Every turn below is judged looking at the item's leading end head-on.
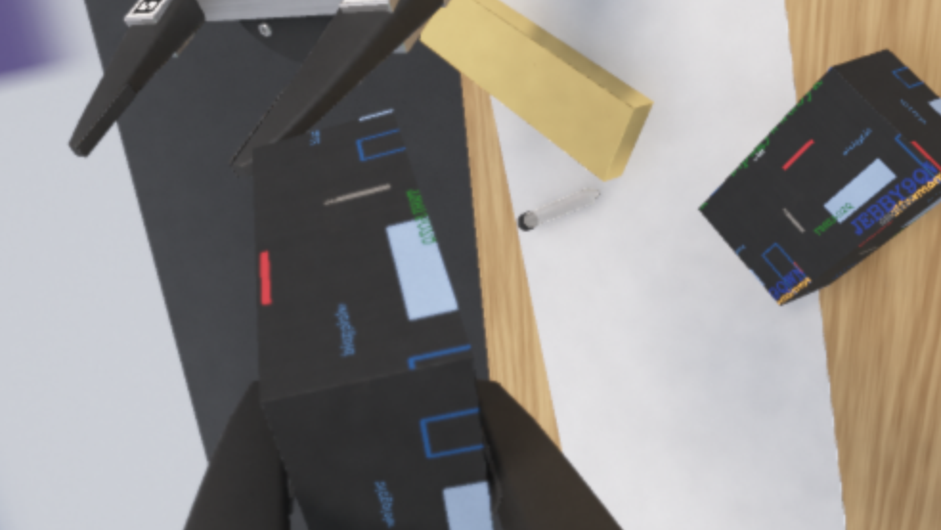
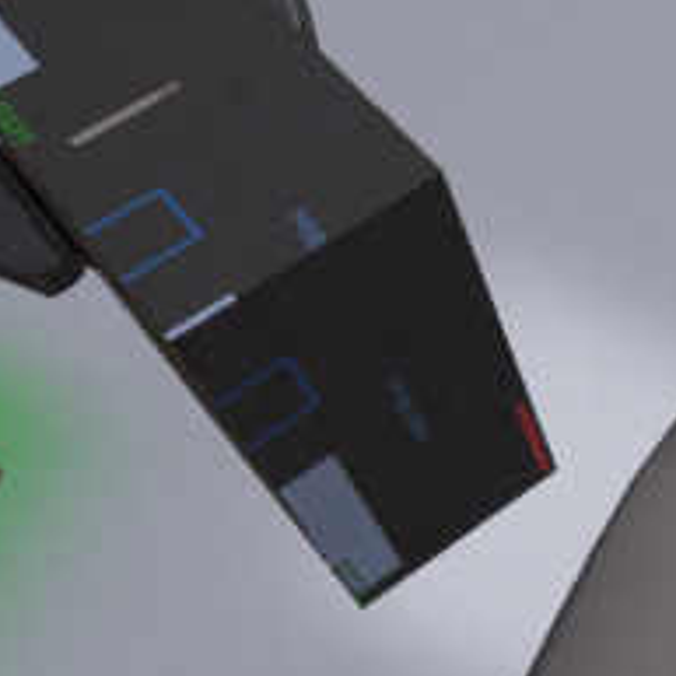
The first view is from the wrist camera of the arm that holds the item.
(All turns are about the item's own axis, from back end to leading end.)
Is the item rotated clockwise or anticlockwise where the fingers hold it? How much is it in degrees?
16° clockwise
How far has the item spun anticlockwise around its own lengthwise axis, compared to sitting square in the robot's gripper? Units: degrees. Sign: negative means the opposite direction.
-16
